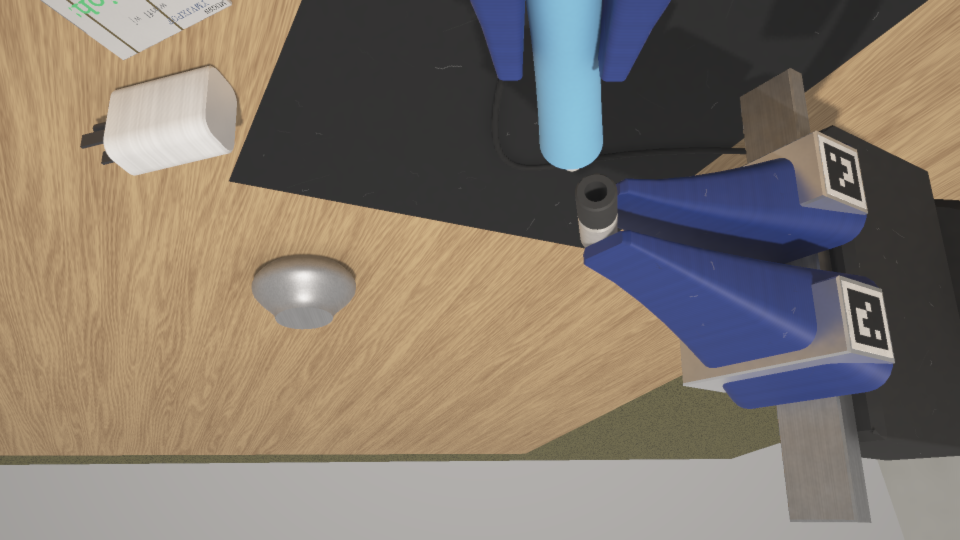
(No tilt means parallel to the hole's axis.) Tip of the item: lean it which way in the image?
Right
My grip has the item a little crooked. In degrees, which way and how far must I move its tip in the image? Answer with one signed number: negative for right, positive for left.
-2°
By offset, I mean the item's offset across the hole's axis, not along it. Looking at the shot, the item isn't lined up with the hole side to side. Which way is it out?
Left
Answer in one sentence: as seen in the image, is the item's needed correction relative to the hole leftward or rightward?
Its needed correction is rightward.
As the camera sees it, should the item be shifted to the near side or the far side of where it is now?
the near side
